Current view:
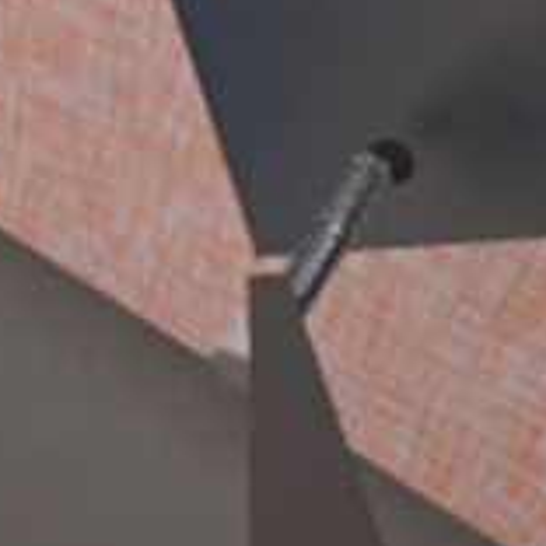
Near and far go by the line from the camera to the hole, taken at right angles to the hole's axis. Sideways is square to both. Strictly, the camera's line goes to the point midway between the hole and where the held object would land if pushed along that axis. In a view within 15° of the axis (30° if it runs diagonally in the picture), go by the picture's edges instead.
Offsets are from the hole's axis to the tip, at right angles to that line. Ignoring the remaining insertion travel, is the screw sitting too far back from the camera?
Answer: No.
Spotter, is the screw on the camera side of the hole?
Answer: Yes
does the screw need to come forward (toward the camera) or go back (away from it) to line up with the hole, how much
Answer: back, 3.3 mm
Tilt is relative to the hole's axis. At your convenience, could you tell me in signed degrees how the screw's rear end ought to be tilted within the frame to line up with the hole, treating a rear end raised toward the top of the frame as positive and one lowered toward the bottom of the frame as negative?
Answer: +15°
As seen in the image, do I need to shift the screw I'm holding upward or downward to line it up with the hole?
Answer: downward
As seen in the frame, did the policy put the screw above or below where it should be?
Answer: Above
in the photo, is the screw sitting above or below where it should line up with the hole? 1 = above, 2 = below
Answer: 1
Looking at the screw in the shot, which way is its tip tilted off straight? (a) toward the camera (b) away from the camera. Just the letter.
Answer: a
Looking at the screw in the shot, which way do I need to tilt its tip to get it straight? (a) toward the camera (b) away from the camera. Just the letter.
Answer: b
